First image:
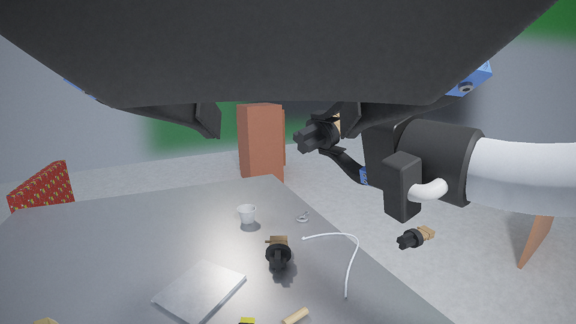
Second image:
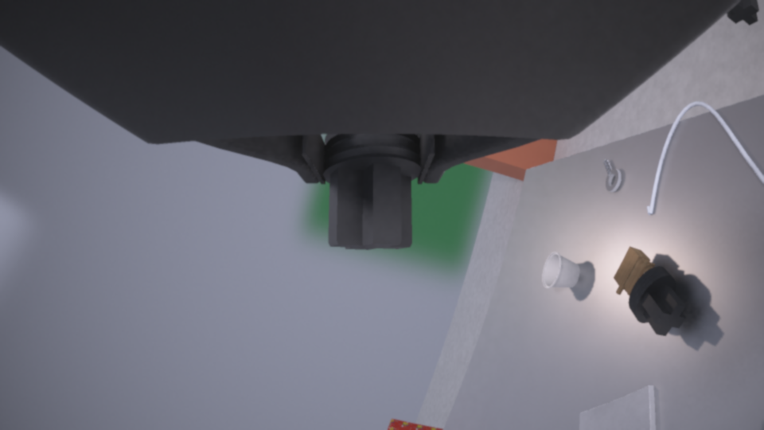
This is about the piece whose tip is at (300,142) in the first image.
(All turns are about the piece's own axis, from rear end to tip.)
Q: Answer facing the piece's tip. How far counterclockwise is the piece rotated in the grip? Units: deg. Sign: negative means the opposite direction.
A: -25
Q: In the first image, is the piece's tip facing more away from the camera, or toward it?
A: Toward
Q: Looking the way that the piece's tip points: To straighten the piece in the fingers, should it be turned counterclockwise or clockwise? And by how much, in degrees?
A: 25° clockwise
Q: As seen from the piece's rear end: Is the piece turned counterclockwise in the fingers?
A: Yes
